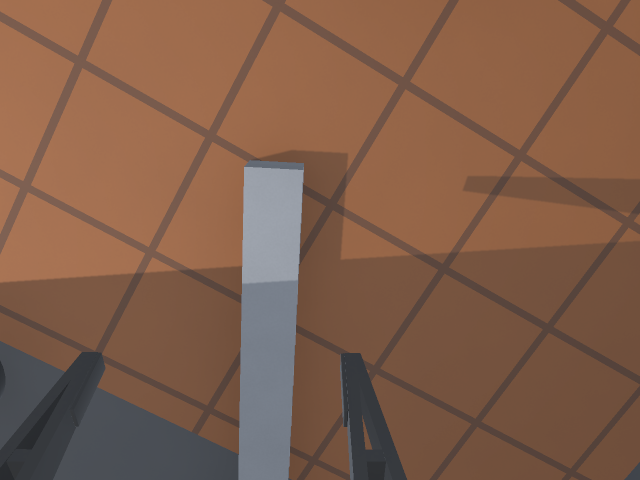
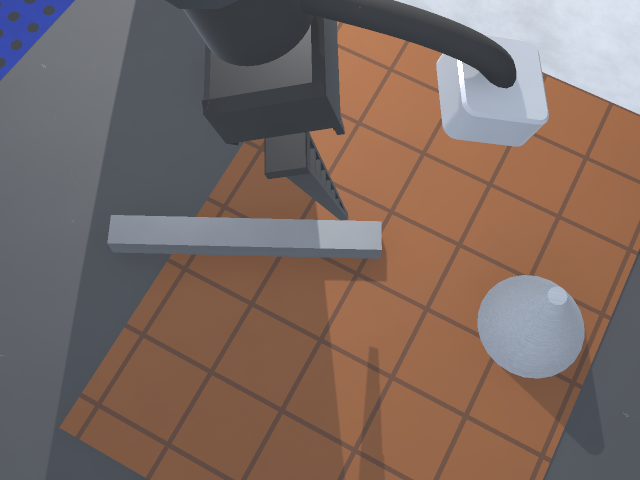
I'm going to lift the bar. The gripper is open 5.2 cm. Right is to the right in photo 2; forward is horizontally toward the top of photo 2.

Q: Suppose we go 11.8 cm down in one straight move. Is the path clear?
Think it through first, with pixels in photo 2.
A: Path of the gripper's tip: (342, 173) to (337, 245)
Height above the table: 10.4 cm to -1.4 cm
After 10.5 cm, a finger hits the table at (333, 205).
Answer: No
